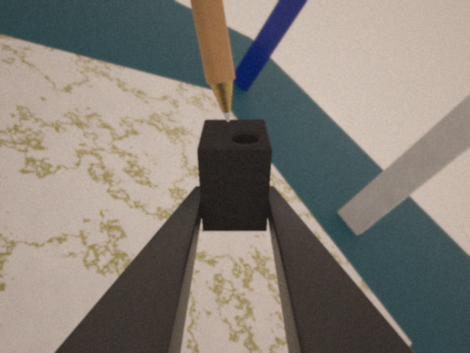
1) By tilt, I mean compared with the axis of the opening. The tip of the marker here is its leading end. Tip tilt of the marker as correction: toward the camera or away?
As correction, the tip should be tilted 3° away from the camera.
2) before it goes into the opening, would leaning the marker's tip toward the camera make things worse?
yes
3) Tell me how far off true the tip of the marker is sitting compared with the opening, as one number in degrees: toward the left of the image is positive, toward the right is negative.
-9°
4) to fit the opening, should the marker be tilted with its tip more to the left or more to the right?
left
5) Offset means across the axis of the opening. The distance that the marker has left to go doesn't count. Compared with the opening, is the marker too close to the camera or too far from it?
Too close
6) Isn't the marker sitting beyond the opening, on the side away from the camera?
No
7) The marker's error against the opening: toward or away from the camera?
Toward
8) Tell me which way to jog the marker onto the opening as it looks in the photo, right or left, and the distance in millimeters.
Right, 8 millimeters
